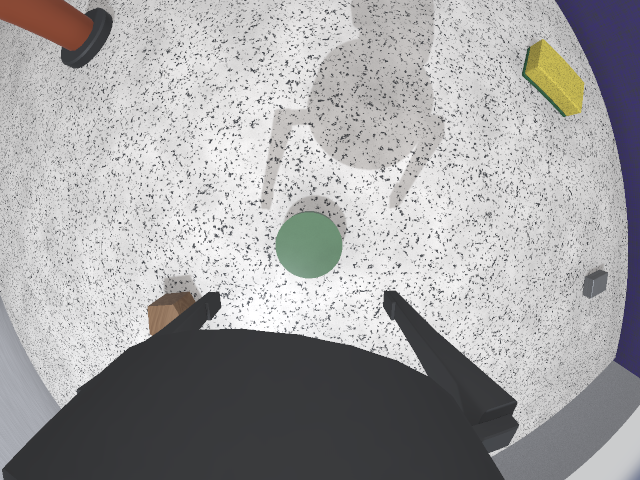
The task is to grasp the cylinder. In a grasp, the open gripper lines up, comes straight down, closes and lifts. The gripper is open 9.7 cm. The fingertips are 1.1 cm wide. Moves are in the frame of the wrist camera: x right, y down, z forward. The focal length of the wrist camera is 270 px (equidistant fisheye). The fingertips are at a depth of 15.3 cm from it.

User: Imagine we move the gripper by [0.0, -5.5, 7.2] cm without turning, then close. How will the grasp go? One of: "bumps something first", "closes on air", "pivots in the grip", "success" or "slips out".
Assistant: slips out

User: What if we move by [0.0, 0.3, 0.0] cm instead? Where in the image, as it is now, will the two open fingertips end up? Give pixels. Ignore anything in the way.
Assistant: [221, 303] and [383, 303]

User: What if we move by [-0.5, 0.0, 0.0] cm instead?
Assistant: [213, 298] and [374, 298]

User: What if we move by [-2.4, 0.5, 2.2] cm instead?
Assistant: [200, 298] and [339, 300]

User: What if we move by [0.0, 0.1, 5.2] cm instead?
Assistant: [244, 286] and [367, 285]
